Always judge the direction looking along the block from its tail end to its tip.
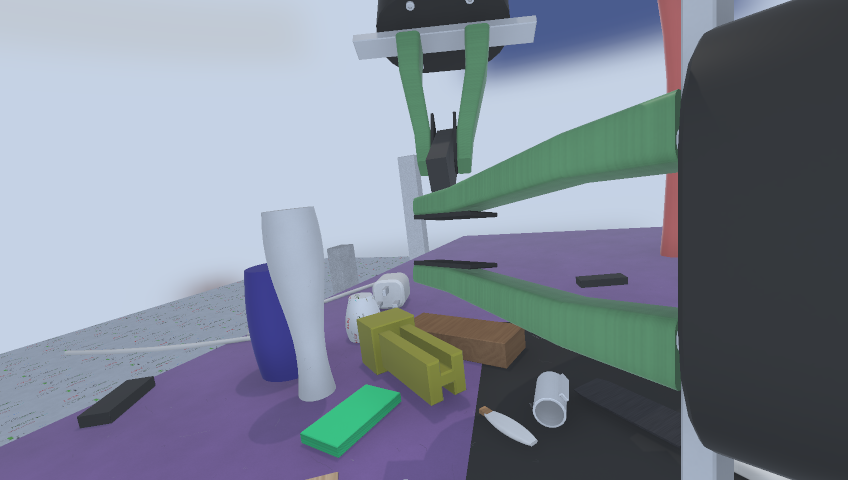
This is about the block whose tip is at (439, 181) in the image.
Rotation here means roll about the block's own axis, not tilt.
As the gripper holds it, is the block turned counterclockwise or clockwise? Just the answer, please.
clockwise
